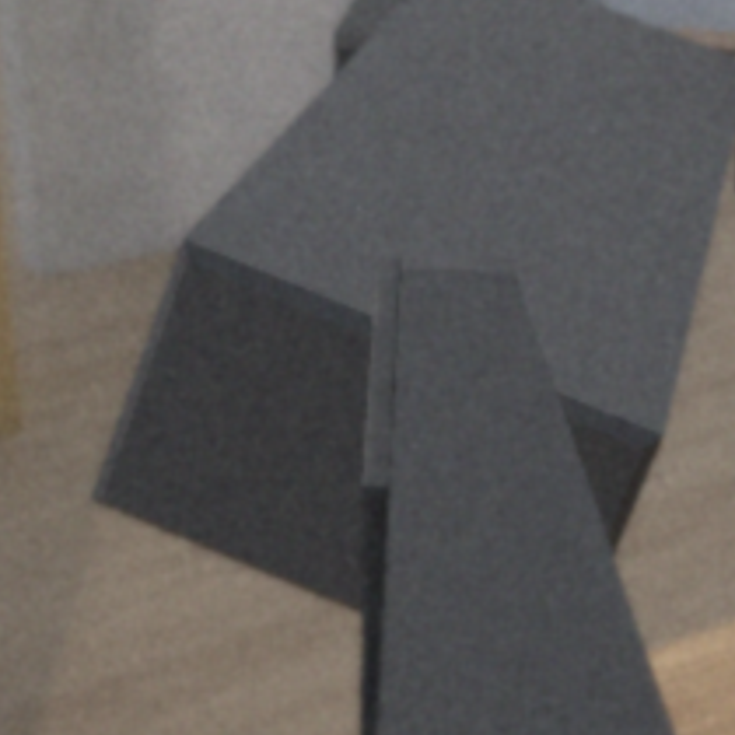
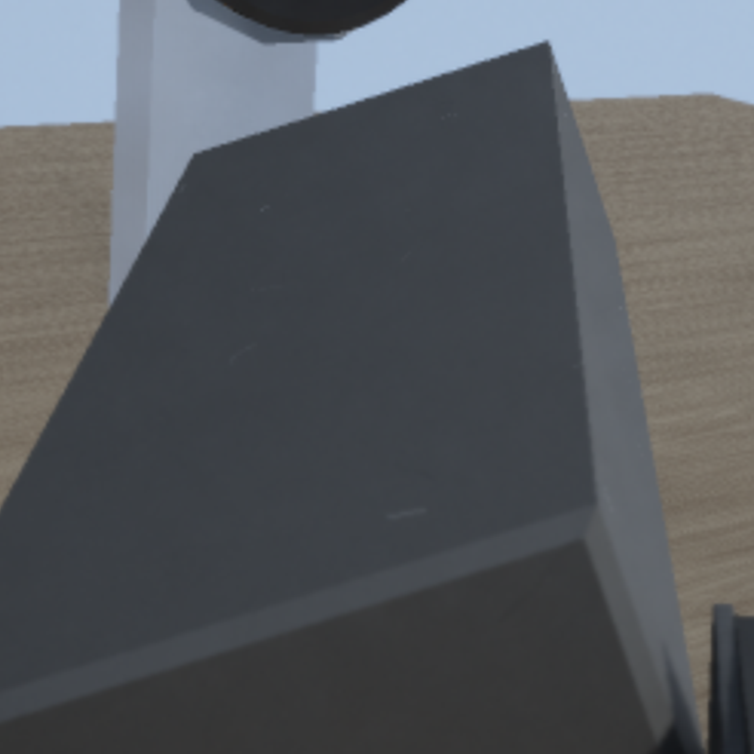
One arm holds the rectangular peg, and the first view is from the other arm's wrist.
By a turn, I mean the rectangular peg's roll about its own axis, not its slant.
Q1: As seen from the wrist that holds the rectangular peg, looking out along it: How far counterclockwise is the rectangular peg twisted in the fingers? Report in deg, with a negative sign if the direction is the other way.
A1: 19

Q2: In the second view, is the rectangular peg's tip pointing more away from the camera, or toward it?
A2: Away

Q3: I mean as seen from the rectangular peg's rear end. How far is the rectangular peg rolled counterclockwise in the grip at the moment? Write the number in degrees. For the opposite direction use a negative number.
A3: 19

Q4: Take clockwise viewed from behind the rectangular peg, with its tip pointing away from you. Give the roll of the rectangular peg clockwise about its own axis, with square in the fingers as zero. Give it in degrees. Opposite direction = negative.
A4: -19

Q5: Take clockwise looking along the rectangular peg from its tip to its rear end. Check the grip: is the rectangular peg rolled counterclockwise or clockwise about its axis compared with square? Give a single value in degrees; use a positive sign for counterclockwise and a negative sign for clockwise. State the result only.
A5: -19
